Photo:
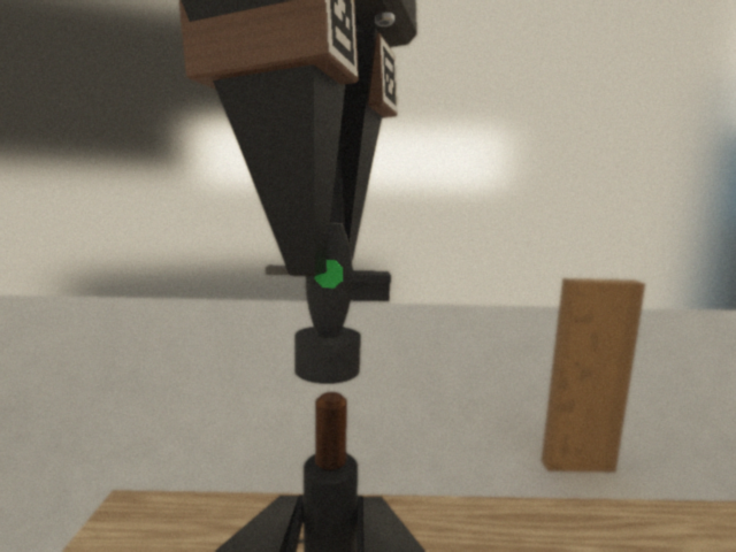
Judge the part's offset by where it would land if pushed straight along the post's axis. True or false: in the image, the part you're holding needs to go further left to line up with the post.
False
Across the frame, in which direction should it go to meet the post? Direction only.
right
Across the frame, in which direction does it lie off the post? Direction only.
left
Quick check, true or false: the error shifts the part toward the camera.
True
